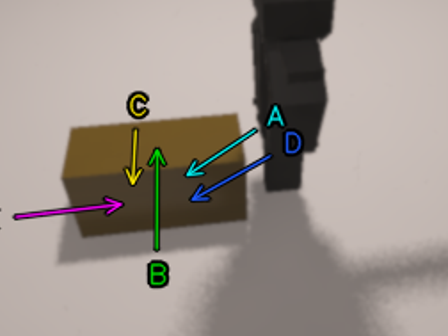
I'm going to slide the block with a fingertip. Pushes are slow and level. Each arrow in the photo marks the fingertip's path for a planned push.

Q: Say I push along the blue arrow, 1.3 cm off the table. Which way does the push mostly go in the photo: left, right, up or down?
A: left

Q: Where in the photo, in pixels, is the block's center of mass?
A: [160, 174]

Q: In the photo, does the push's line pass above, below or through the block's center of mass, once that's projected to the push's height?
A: Below it

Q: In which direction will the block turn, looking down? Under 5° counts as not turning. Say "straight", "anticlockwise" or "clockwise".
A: clockwise
